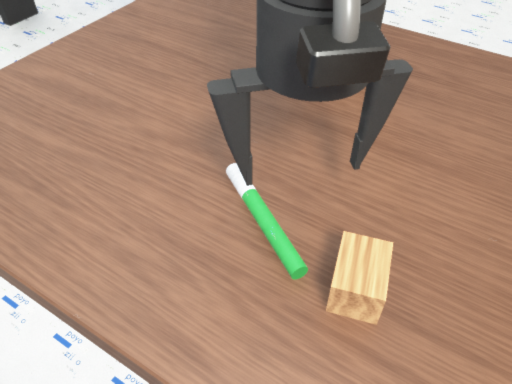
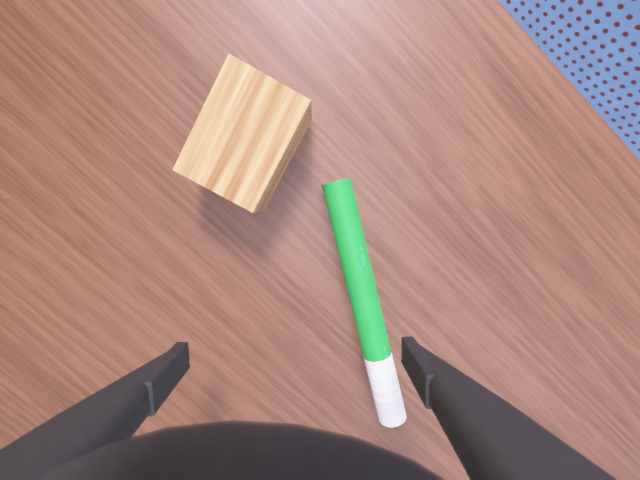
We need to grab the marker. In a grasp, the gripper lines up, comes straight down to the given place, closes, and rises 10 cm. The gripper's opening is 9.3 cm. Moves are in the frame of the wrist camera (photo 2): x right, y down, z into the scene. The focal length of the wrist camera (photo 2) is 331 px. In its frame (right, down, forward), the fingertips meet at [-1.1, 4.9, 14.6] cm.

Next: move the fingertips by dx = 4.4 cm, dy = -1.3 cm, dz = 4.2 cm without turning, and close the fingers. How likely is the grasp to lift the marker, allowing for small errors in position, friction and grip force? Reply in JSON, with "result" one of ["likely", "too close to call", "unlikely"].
{"result": "likely"}

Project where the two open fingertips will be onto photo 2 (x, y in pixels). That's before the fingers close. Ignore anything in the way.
[296, 305] and [459, 301]

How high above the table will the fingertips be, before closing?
0.5 cm

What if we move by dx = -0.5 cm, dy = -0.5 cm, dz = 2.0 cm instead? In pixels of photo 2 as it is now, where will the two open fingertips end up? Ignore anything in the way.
[196, 331] and [382, 327]

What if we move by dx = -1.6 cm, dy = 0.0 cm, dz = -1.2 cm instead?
[138, 365] and [369, 359]
